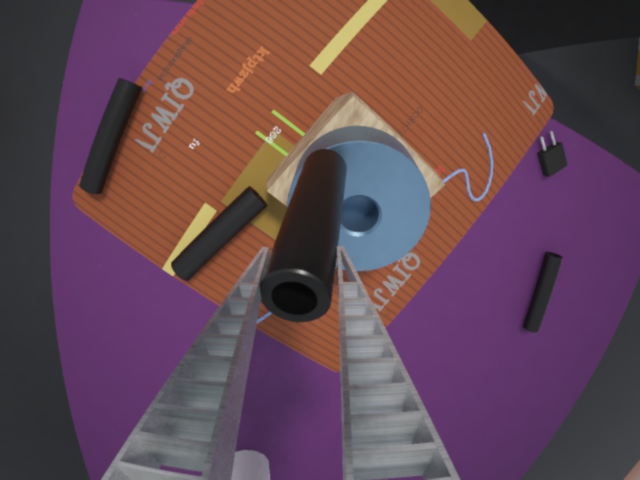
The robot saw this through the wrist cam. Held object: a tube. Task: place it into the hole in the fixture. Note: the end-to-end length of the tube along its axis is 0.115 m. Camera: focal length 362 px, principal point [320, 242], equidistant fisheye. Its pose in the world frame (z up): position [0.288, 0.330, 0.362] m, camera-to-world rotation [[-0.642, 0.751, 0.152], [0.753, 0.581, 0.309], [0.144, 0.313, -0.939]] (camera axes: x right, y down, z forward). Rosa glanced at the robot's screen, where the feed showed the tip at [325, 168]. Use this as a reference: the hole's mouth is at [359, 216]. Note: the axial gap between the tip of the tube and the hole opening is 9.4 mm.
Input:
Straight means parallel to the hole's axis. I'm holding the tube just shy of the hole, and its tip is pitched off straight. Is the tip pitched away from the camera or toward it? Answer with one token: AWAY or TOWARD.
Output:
TOWARD
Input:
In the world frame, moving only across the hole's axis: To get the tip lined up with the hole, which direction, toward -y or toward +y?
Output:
+y
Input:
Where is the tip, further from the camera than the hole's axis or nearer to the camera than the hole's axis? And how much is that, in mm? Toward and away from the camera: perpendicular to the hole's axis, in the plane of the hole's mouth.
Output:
nearer, 39 mm
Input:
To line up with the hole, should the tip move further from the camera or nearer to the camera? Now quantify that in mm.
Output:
further, 39 mm
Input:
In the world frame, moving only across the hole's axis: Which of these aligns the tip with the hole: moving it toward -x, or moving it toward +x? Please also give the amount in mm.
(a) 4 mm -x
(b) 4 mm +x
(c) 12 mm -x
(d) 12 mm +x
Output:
d
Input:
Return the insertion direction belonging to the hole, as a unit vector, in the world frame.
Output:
[-0.29, 0.00, -0.96]
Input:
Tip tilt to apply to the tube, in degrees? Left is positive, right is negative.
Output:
+4°
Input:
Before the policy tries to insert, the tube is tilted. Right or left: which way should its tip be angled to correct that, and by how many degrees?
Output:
Left, 4 degrees
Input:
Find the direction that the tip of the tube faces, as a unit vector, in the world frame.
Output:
[-0.38, 0.00, -0.92]
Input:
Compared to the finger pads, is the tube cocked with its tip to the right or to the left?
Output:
right
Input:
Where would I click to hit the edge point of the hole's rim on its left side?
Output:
[338, 216]
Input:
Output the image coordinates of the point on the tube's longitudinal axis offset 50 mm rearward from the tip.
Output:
[315, 208]
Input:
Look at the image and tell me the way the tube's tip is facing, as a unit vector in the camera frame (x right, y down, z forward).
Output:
[0.11, -0.58, 0.81]
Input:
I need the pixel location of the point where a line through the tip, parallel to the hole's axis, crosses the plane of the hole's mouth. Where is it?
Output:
[325, 164]
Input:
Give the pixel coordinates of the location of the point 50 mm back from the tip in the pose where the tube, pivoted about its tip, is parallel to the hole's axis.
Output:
[321, 202]
